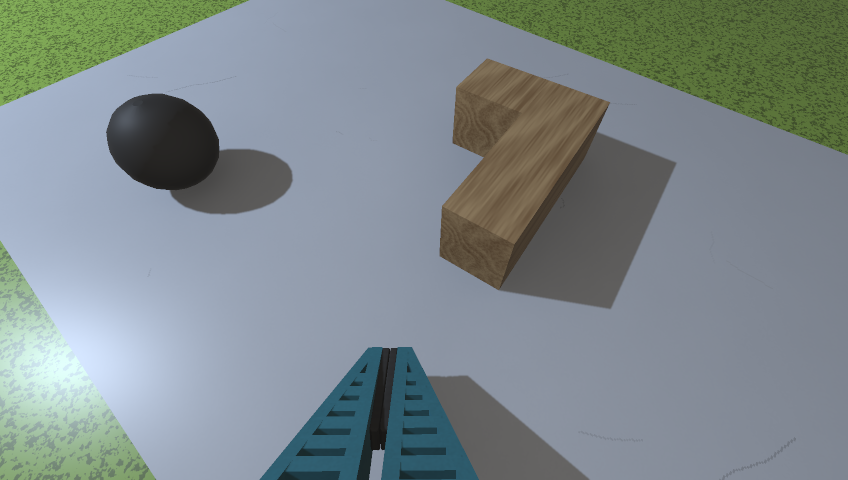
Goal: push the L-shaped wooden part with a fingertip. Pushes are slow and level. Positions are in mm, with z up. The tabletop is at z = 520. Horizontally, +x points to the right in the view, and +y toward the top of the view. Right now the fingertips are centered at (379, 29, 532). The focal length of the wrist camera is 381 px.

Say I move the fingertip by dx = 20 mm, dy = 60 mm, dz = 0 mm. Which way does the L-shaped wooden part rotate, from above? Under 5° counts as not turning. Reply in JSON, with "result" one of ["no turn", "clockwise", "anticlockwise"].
{"result": "clockwise"}

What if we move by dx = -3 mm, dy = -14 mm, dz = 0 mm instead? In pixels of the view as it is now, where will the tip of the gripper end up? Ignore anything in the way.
(375, 408)

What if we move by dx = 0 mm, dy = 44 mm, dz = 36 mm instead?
(388, 157)
